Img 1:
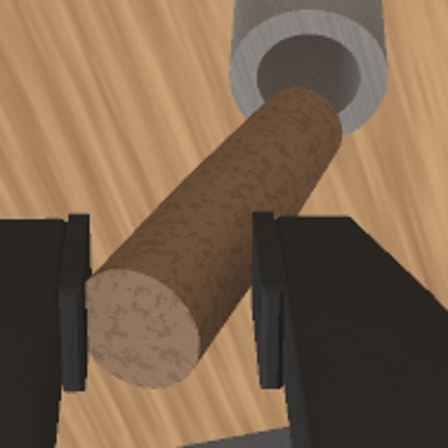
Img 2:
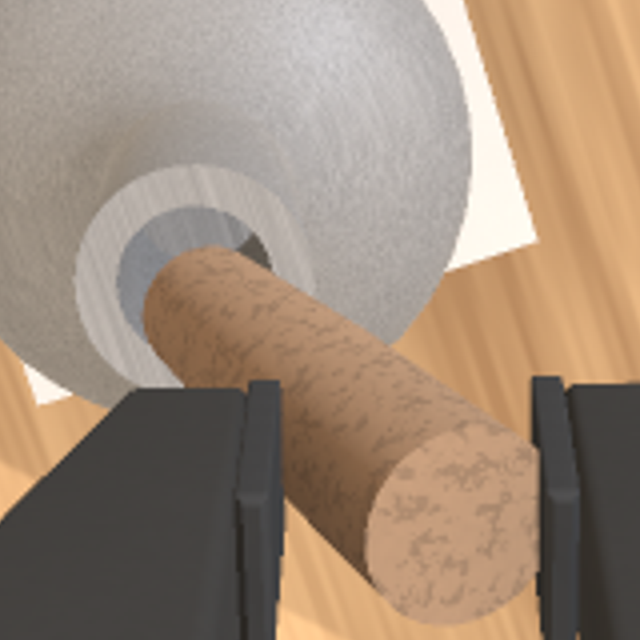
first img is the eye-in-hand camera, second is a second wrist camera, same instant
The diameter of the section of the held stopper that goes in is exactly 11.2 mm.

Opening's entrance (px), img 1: (308, 78)
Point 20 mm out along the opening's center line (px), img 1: (308, 184)
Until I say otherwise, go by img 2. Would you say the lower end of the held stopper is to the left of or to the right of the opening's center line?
Right
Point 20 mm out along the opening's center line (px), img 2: (193, 339)
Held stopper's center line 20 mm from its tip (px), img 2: (314, 401)
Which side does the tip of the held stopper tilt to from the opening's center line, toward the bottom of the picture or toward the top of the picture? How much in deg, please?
6.6° up
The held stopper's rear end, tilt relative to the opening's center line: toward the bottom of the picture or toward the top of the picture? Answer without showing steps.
Down
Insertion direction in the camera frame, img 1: [0.06, -0.59, 0.81]
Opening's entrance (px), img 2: (195, 283)
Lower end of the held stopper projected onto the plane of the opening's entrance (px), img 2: (205, 283)
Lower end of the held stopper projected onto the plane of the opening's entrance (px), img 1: (301, 78)
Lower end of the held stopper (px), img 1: (301, 127)
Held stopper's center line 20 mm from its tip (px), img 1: (230, 213)
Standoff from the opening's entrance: 9.8 mm
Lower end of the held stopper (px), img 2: (205, 309)
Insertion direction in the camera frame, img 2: [-0.09, -0.20, 0.97]
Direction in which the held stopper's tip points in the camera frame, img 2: [-0.43, -0.29, 0.85]
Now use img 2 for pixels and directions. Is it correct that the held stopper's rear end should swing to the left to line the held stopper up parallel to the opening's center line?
Yes
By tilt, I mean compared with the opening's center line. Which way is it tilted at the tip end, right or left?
left
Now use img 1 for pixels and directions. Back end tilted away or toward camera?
toward
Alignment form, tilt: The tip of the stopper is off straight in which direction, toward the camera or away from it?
The tip is off straight by 8.1° away from the camera.
